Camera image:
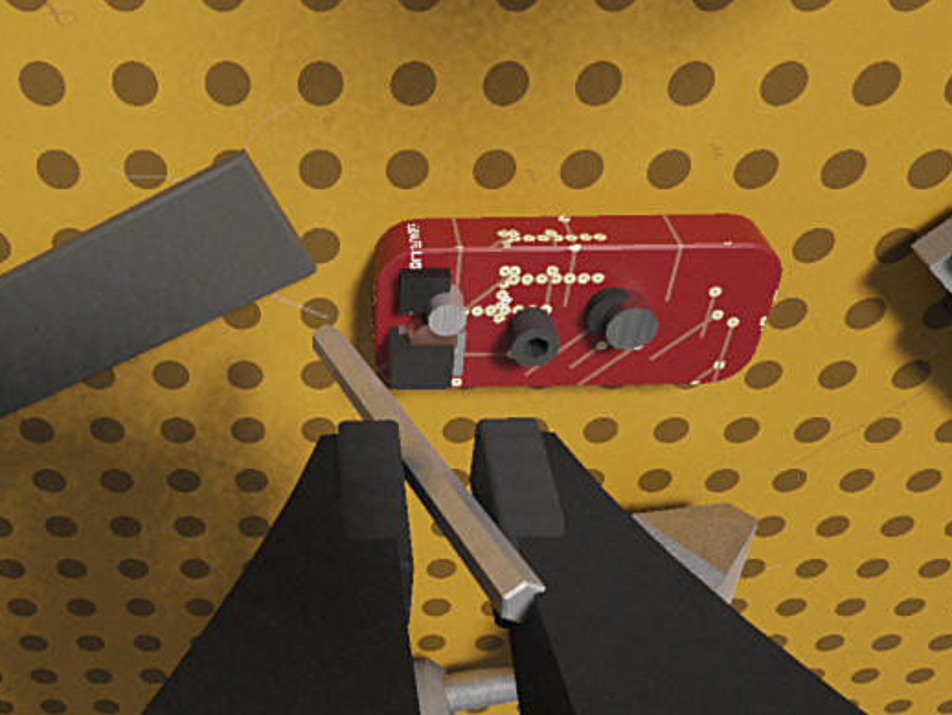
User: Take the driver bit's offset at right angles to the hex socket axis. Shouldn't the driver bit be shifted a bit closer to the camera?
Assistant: No
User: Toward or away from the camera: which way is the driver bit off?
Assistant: Toward the camera
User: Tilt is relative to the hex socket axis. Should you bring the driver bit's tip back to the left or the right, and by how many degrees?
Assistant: The right, 18.3°
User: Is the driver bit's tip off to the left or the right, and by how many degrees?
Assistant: The left, 18.3°
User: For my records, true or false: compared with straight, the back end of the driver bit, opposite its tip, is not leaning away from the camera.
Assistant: True
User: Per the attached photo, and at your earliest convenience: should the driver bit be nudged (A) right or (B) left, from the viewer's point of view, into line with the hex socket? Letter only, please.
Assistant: A
